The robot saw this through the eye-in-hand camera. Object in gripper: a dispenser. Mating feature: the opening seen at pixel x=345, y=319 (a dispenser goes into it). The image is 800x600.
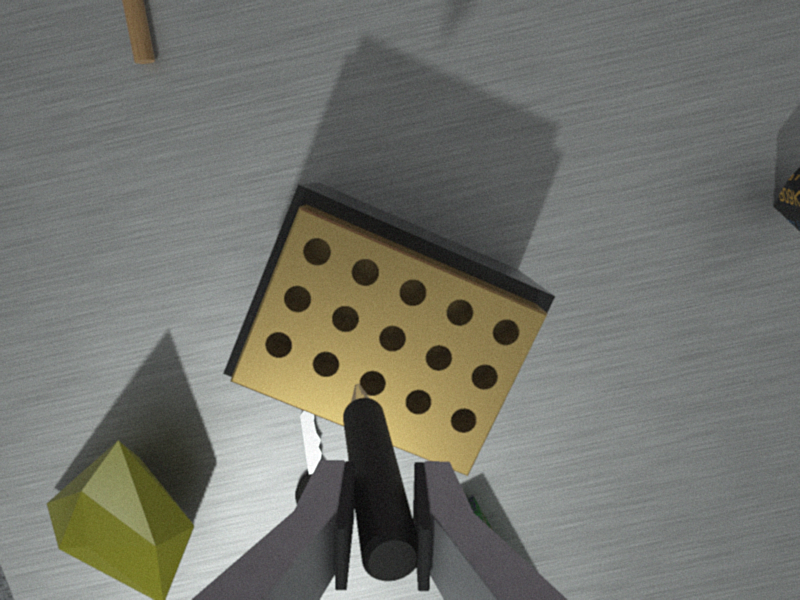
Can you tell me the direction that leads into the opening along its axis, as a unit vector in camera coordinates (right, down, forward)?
[-0.02, -0.19, 0.98]

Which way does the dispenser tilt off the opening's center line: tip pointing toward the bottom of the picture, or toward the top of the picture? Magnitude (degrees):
6° up

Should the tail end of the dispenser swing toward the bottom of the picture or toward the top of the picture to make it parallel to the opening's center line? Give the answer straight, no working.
up

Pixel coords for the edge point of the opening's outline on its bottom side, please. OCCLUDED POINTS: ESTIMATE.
(345, 332)

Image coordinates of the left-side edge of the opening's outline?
(331, 319)

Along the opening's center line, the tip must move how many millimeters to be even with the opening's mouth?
Unclear from nearly end-on: roughly 40 to 62 mm. A look from the side would help.

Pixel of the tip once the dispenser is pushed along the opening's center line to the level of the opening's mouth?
(364, 338)

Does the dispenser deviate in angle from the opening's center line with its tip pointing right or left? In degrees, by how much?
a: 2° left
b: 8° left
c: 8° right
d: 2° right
b

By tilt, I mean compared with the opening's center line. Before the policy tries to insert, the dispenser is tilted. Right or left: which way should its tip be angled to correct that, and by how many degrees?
Right, 8 degrees

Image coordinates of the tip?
(357, 386)

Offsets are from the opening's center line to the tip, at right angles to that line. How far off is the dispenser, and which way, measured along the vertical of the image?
6.7 mm toward the bottom

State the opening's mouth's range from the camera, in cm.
20.2 cm

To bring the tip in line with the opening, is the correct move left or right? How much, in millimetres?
6.2 mm left

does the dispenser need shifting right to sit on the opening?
no

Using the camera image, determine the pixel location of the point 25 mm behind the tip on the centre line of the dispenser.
(367, 435)

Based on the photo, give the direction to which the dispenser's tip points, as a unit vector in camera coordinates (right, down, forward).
[-0.15, -0.29, 0.95]

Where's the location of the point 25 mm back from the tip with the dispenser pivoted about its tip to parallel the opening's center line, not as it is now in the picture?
(351, 424)
